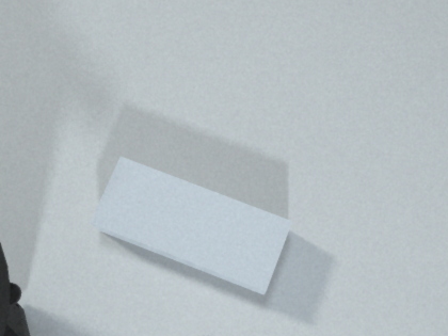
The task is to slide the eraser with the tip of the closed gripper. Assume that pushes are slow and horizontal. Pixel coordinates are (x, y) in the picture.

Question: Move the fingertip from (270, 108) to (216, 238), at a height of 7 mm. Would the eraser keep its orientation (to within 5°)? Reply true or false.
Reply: false
